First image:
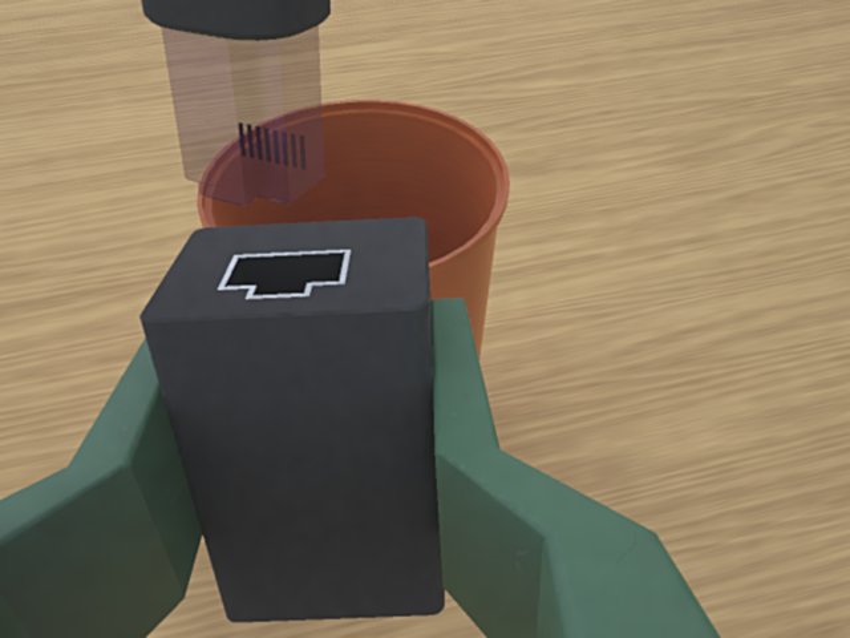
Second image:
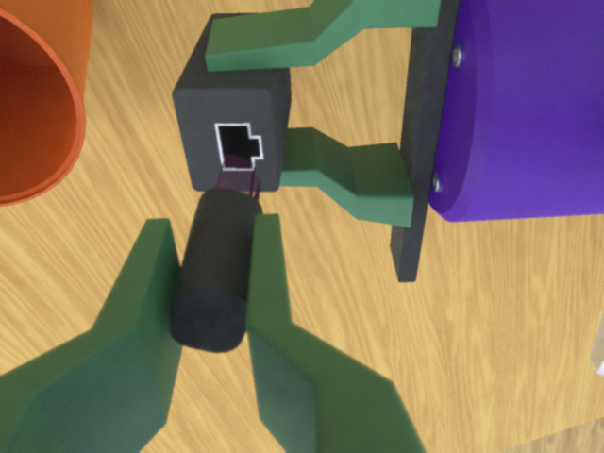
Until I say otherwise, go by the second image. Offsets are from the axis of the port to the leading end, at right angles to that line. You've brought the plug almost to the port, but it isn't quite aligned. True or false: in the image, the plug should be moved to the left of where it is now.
True
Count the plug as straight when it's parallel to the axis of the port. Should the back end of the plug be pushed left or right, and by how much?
Left, 3°
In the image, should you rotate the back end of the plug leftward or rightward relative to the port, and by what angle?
Leftward, 3°
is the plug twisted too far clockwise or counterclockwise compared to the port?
clockwise
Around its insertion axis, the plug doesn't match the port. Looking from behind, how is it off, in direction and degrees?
Clockwise by 23°
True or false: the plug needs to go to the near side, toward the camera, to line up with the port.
True
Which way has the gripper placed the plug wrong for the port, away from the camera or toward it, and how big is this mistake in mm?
Away from the camera, 1.0 mm.
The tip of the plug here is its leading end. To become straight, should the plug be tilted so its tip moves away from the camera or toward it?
It should be tilted so its tip moves toward the camera.
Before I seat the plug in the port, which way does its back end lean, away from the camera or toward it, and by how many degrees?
Toward the camera, by 6 degrees.
